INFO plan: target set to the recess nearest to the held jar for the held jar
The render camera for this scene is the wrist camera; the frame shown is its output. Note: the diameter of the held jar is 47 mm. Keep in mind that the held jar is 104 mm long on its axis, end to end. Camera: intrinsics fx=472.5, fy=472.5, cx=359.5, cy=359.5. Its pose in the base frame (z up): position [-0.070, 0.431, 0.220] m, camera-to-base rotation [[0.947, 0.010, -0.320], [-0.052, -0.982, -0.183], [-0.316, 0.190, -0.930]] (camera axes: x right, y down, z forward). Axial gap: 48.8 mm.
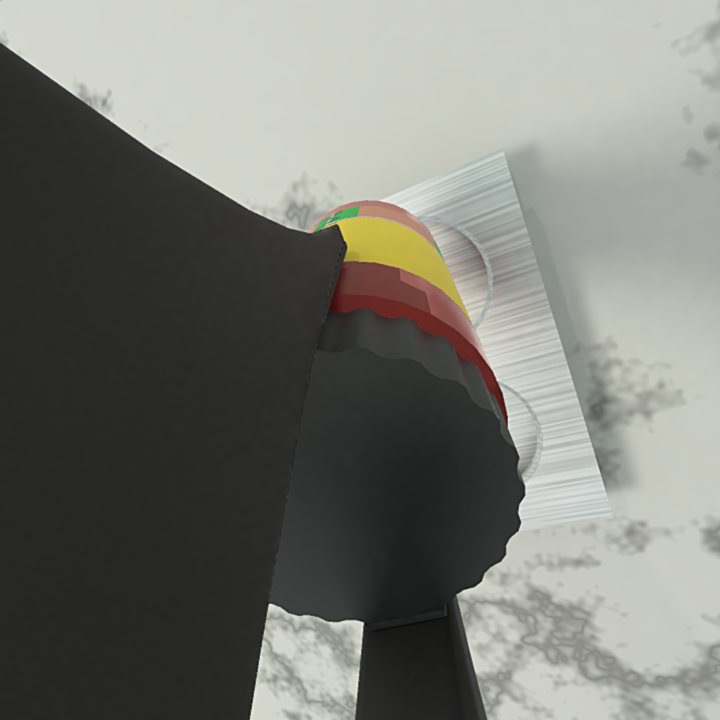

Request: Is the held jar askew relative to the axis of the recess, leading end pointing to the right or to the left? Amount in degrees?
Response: 15 degrees left
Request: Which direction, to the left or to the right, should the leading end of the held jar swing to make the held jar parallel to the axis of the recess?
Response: Right
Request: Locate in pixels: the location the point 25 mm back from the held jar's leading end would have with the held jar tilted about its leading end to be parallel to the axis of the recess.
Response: (342, 277)
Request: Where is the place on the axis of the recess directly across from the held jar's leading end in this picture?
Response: (393, 293)
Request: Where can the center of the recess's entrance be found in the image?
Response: (423, 286)
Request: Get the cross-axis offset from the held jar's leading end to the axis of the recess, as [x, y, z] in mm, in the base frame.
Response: [8.0, -6.1, 0.0]
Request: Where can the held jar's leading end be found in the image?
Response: (369, 275)
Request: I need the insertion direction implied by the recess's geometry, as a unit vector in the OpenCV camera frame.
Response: [0.32, -0.19, 0.93]
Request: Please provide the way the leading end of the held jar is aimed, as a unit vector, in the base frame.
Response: [-0.25, 0.27, -0.93]
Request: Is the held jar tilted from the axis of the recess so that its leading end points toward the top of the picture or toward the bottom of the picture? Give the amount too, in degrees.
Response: 15 degrees up
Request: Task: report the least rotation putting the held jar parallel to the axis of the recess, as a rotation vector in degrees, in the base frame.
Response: [-16, -14, 0]
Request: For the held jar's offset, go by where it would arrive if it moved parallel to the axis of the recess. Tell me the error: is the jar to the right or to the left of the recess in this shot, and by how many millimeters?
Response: To the left, 8 millimeters
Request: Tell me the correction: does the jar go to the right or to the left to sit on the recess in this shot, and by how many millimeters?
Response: To the right, 8 millimeters
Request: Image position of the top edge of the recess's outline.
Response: (424, 221)
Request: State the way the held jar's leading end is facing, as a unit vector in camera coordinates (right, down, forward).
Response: [0.05, -0.44, 0.90]
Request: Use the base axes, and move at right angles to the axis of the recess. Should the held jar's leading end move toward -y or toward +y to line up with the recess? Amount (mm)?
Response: 6 mm -y
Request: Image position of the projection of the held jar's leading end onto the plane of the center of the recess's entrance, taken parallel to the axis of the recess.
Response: (403, 272)
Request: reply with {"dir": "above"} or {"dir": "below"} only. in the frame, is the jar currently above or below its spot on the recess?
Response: {"dir": "above"}
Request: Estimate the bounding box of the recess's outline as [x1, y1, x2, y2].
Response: [363, 221, 487, 347]
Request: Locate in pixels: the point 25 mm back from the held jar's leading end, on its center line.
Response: (366, 300)
